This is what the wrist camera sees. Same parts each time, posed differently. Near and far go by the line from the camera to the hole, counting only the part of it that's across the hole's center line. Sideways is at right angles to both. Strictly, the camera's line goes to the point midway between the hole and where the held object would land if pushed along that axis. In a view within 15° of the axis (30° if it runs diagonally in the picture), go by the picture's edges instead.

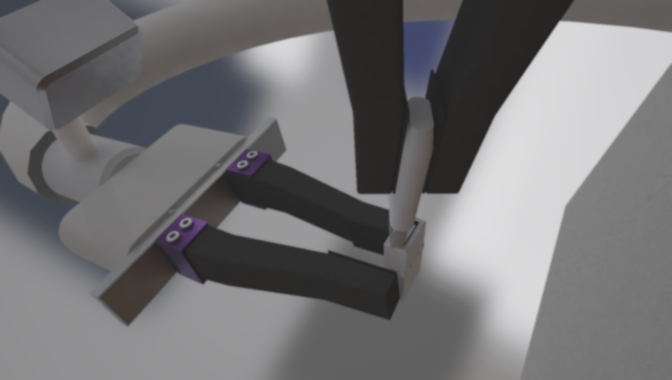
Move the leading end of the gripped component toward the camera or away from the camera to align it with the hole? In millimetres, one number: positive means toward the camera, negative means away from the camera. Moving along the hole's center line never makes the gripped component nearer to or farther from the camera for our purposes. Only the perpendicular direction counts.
-3.0
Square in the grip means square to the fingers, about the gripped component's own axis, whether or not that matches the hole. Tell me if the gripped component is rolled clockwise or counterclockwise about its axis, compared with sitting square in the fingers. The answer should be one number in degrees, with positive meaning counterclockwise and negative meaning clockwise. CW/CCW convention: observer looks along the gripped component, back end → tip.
-3
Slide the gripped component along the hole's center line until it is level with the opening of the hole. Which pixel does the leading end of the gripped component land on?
[395, 238]
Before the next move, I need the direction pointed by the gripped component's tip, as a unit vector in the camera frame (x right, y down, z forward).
[0.00, 0.65, 0.76]

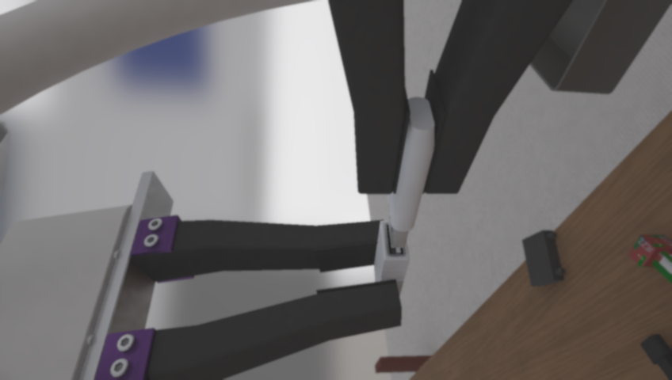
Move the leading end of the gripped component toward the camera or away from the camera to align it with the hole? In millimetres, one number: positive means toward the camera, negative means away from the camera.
0.0
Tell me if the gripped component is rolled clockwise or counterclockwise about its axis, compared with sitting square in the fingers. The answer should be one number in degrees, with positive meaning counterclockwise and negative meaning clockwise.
0
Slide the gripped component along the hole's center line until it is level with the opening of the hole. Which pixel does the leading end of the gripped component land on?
[394, 239]
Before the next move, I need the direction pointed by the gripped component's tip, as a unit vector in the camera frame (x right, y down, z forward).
[0.00, 0.65, 0.76]

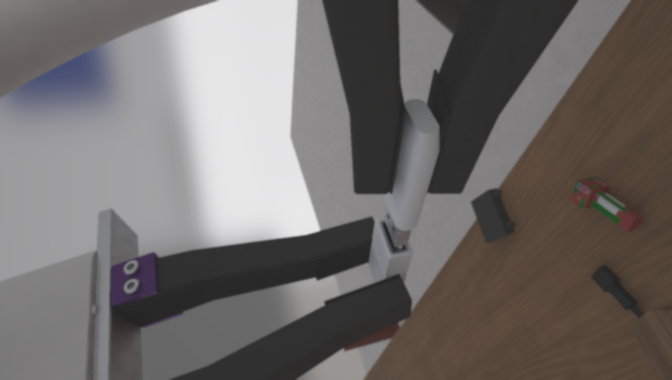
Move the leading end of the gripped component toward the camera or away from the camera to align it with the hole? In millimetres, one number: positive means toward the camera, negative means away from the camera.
0.0
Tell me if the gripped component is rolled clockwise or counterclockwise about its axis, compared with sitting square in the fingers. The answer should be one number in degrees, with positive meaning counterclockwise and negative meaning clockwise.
+13
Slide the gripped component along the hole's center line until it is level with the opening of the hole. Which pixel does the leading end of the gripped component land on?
[394, 235]
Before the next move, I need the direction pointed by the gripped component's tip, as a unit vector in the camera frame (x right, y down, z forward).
[-0.01, 0.62, 0.78]

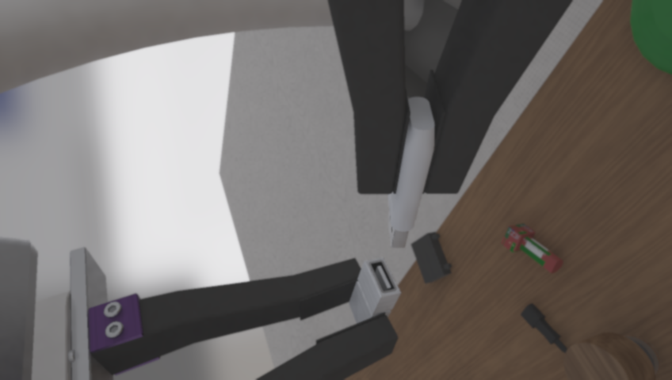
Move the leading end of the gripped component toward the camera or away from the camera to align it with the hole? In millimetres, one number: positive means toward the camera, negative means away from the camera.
+1.4
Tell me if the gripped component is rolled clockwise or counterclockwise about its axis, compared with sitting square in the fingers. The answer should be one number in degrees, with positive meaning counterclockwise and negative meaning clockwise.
0
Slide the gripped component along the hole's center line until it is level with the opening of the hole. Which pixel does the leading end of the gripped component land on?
[379, 271]
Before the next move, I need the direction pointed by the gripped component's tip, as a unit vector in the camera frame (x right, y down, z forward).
[0.00, 0.65, 0.76]

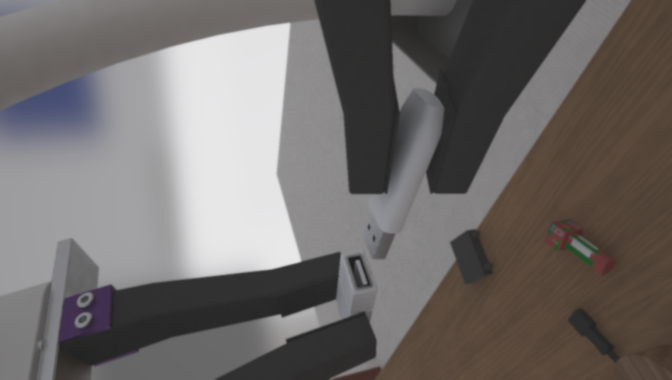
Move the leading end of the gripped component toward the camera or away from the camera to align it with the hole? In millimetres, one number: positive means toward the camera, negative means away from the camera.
+2.4
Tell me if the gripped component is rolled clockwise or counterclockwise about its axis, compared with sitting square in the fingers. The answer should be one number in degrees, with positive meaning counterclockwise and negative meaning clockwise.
+13
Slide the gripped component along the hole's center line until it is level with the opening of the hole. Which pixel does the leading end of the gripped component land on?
[368, 267]
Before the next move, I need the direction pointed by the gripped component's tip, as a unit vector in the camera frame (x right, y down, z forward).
[-0.23, 0.81, 0.53]

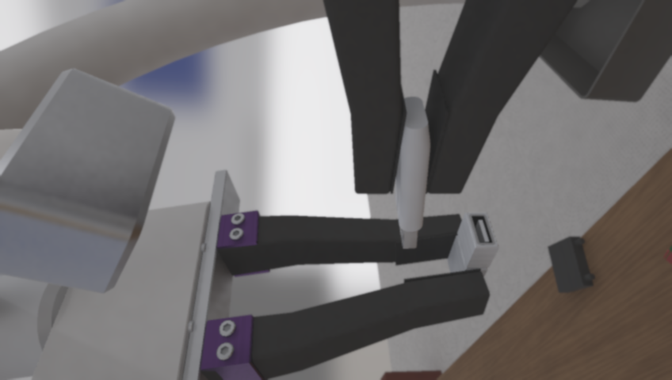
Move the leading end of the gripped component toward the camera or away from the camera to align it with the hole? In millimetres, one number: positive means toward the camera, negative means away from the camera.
-18.3
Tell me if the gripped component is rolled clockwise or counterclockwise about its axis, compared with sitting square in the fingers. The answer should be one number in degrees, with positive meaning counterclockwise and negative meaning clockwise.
0
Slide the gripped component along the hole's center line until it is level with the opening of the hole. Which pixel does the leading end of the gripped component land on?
[404, 245]
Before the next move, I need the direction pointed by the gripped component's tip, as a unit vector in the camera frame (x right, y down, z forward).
[0.10, 0.66, 0.75]

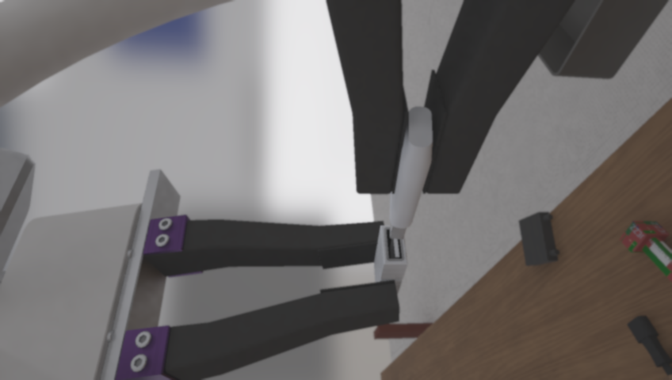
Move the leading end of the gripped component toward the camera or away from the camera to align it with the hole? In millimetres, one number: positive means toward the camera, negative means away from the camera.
+1.7
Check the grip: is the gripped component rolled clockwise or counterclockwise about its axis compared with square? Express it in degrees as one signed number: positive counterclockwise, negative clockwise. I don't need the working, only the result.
-6
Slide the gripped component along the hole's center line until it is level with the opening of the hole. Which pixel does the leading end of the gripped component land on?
[392, 239]
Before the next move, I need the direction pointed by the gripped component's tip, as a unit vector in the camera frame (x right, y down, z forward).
[0.02, 0.52, 0.85]

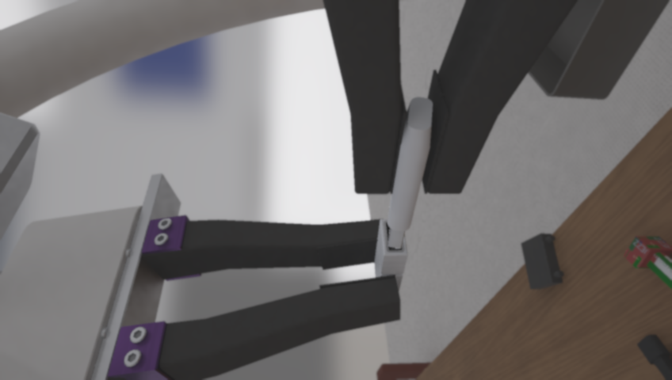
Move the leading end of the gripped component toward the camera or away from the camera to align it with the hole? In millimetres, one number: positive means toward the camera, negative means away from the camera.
-5.1
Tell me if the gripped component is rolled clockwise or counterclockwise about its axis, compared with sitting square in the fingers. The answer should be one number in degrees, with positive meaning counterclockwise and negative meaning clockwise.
-12
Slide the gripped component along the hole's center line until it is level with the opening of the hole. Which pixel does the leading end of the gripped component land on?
[393, 247]
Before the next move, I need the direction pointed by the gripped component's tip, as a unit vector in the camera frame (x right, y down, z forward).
[0.00, 0.65, 0.76]
